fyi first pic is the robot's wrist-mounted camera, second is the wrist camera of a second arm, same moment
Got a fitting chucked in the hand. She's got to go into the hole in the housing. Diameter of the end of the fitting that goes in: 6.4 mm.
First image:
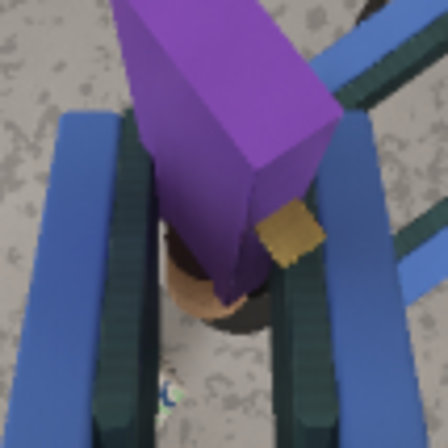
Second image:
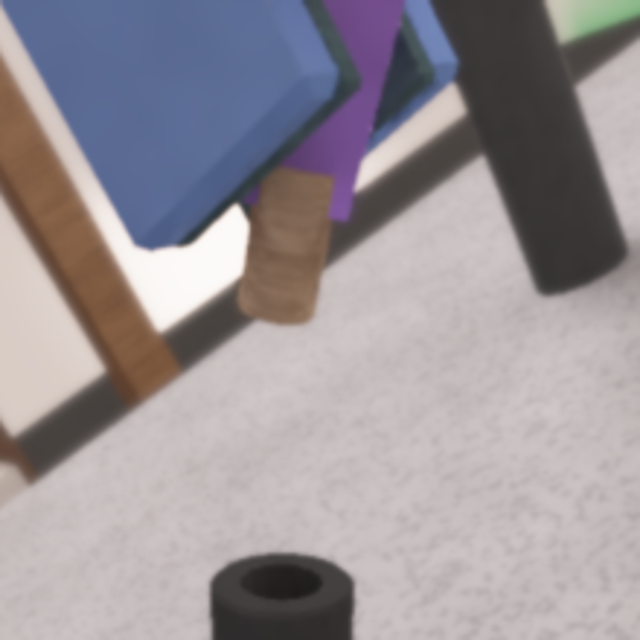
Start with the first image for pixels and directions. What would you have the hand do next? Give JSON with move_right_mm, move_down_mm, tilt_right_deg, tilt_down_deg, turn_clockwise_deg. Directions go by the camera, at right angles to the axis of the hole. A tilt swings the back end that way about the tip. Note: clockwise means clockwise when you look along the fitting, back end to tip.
{"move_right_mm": 3.2, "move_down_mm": -2.9, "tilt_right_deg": -1, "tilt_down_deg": 12, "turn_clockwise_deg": 0}
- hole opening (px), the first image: [245, 257]
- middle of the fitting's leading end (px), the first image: [208, 278]
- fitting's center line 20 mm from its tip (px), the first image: [212, 196]
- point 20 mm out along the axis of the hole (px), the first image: [250, 242]
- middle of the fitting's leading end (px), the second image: [275, 310]
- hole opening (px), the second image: [282, 581]
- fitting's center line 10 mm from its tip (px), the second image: [297, 181]
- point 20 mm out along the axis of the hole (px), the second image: [281, 352]
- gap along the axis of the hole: 22.3 mm
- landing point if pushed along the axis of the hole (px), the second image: [276, 560]
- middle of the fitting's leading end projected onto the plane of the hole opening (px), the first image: [209, 289]
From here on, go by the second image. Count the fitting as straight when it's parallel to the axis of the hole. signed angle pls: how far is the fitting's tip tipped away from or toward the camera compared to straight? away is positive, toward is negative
+8°
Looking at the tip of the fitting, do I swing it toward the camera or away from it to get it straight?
Toward
